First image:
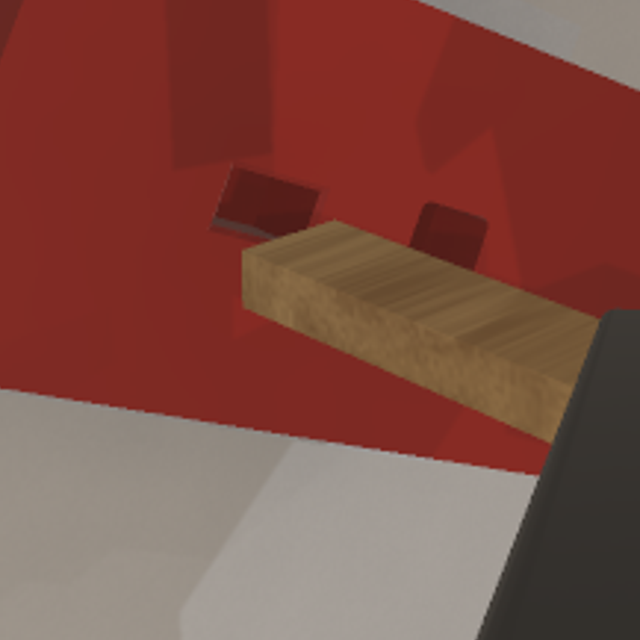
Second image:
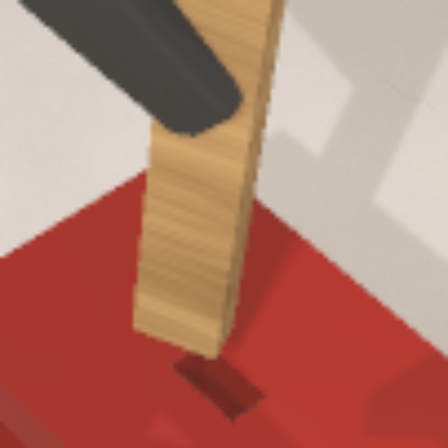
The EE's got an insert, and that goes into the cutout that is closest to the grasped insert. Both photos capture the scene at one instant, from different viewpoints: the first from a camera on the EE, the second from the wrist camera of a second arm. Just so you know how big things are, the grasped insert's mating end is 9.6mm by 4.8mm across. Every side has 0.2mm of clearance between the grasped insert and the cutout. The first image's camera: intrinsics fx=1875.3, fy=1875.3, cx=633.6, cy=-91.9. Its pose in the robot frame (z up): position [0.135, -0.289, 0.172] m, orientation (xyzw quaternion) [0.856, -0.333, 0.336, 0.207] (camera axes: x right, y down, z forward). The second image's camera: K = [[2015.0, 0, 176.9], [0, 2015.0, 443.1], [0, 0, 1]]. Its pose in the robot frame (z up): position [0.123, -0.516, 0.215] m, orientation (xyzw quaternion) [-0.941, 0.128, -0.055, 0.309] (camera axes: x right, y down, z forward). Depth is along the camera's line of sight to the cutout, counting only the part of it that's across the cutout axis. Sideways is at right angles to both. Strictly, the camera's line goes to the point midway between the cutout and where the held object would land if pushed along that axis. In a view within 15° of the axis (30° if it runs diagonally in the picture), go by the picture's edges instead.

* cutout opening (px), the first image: x=270, y=208
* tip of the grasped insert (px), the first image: x=289, y=262
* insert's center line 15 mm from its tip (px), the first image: x=415, y=313
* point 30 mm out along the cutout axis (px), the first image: x=503, y=305
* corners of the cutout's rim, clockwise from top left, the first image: x=236, y=167, x=324, y=192, x=304, y=248, x=215, y=225
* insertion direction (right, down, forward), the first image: [-0.71, -0.13, 0.69]
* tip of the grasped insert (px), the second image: x=182, y=327
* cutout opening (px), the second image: x=218, y=377
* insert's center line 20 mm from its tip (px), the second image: x=198, y=203
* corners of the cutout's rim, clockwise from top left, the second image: x=171, y=362, x=206, y=339, x=266, y=393, x=231, y=417
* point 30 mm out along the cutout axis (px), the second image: x=231, y=186
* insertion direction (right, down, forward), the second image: [-0.02, 0.60, 0.80]
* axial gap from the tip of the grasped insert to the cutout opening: 8 mm
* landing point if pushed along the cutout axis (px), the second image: x=180, y=376
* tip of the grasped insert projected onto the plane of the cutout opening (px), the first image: x=232, y=237

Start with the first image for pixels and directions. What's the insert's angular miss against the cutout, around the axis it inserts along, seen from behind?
26 degrees counterclockwise

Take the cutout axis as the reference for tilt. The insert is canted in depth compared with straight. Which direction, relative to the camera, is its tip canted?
Toward the camera

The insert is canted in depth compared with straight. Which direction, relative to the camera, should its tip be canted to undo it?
Away from the camera

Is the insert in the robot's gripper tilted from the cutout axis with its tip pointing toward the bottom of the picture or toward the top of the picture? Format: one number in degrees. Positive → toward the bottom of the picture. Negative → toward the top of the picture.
1

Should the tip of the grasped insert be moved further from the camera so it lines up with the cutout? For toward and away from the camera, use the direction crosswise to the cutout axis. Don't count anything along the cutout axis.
yes

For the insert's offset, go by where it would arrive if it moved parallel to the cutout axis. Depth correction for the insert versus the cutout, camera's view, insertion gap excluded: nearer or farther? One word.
farther

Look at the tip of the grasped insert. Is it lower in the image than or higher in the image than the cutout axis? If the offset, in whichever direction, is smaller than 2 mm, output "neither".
lower
